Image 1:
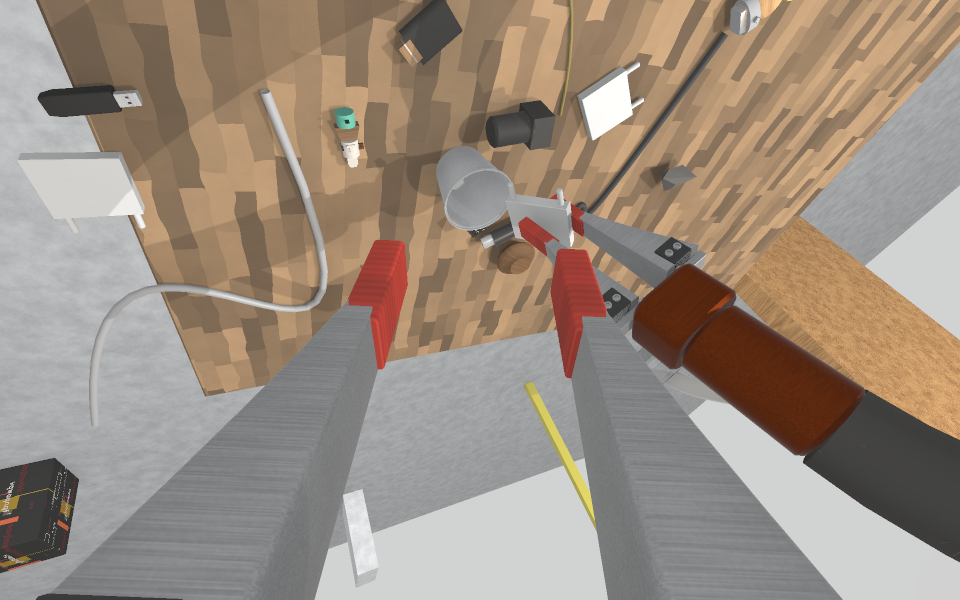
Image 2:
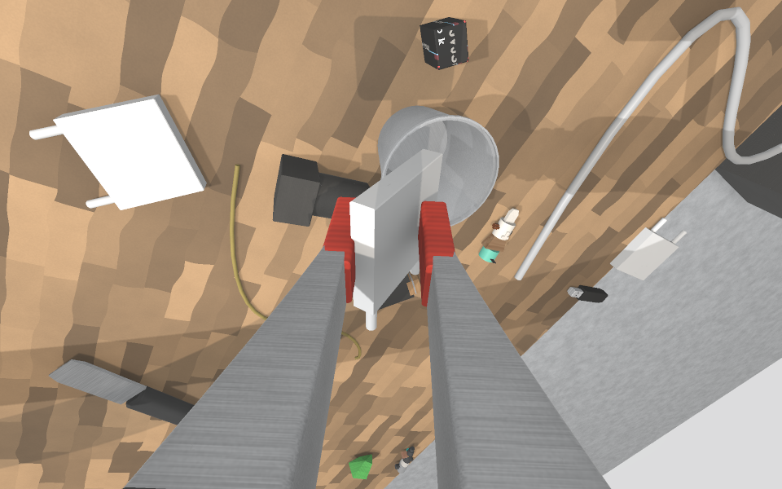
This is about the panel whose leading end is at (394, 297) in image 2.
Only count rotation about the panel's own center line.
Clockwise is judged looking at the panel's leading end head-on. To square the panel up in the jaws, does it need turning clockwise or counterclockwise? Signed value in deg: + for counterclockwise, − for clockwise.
-28
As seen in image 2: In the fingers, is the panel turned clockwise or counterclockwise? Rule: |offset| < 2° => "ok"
clockwise
